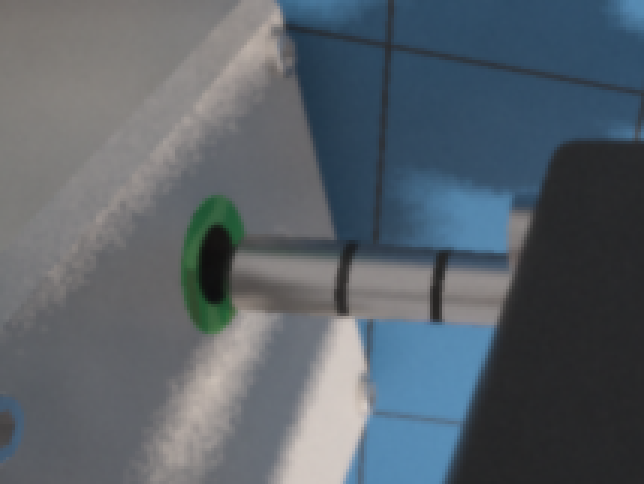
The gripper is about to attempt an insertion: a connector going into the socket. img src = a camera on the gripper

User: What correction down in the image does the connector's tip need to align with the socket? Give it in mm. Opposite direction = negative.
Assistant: -0.6

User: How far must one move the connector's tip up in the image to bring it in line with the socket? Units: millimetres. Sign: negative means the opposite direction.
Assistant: 0.6

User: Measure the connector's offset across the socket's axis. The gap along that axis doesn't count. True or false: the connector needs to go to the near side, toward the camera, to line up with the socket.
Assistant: False

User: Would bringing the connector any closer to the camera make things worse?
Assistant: Yes

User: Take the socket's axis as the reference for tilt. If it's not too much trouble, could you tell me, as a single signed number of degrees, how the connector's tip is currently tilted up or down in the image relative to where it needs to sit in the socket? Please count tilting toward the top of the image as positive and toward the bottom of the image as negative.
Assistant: +5°

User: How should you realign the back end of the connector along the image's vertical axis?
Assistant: Tilt it up

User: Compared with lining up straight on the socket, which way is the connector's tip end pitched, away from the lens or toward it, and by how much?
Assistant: Toward the lens, 4°

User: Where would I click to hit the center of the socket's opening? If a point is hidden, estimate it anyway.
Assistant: (216, 264)

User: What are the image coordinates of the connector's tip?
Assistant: (233, 270)

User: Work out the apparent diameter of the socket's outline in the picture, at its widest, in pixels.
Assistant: 81

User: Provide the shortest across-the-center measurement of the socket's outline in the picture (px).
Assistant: 38

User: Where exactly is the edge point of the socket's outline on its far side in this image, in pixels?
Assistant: (234, 264)

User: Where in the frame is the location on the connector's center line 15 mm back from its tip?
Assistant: (419, 283)

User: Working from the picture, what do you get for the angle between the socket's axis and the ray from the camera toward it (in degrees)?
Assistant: 65

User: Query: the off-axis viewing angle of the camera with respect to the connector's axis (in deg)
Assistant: 70

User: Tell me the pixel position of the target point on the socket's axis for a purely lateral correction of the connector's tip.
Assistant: (238, 263)

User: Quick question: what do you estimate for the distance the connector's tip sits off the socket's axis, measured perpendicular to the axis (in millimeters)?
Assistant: 1.0
